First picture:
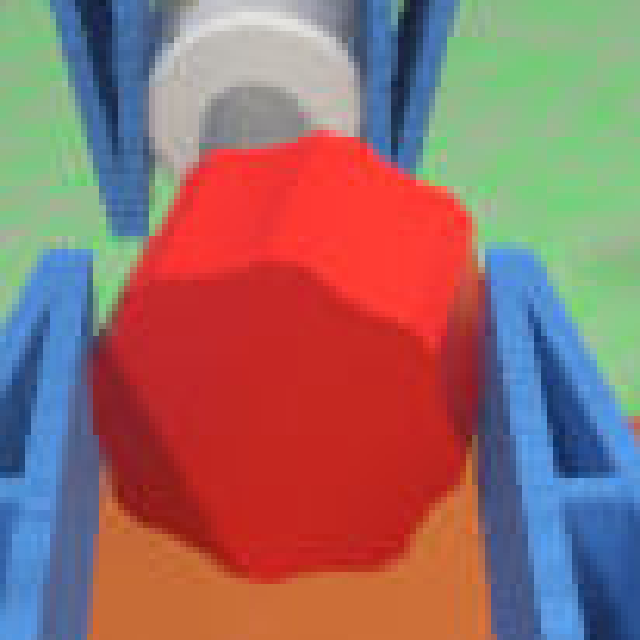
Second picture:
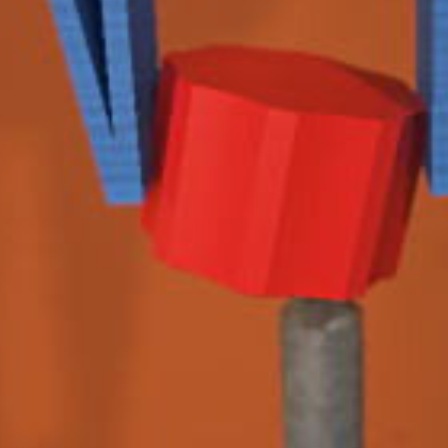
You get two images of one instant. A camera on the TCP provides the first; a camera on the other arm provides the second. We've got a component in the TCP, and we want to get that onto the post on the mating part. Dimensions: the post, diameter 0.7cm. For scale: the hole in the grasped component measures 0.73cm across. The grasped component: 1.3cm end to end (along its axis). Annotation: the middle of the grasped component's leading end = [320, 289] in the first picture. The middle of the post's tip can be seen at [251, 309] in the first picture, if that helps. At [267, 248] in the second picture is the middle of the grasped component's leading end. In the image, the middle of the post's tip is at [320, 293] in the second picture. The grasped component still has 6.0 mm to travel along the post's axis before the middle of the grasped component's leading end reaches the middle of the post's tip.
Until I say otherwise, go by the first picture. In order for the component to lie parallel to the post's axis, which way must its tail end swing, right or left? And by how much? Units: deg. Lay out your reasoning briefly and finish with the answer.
Leading end at [320, 289]
10 mm back along its center line: [281, 393]
If it were straight, that would be at [323, 396]
The difference has a component of 41.3 px left
At about 20.02 px/mm, that's 41.3 / 20.02 = 2.1 mm
Its tail end leans asin(2.1 / 10) = 12° that way, so its leading end points right
So: 12° right
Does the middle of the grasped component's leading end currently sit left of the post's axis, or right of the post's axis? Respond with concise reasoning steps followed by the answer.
Leading end at [320, 289], post at [251, 309]
Gap along the axis ≈ 6.0 mm
Pushed straight on, it lands at [318, 231]
Its miss has a component of 67.8 px right
Scale that way ≈ 17.73 px/mm
Offset = 67.8 / 17.73 = 3.8 mm
So: right
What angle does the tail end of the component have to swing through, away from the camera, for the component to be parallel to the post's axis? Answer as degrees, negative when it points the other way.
0
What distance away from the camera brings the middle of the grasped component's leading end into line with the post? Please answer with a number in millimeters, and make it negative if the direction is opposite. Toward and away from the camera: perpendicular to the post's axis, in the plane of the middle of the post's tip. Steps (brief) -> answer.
The first picture: leading end at [320, 289], post at [251, 309]
The second picture: leading end at [267, 248], post at [320, 293]
Let g be the gap along the axis, d the offset away from the first picture's camera, and s the offset to the right in the first picture
s ≈ 3.8 mm
In the first picture it looks -1.2 mm out along the axis: 0.54 g + 0.84 d - 0.02 s = -1.2
In the second picture it looks 3.5 mm out along the axis: 0.92 g + 0.39 d = 3.5
Solving: g = 6.0 mm, d = -5.2 mm
So: 5.2
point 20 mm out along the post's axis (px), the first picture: [246, 527]
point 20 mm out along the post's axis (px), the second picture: [314, 50]
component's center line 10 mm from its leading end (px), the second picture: [291, 121]
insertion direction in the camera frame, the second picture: [0.02, 0.83, 0.55]
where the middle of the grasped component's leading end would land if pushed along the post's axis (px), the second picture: [271, 320]
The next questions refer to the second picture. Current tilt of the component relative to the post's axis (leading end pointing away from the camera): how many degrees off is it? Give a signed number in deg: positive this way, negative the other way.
1
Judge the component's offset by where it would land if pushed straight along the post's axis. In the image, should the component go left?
No
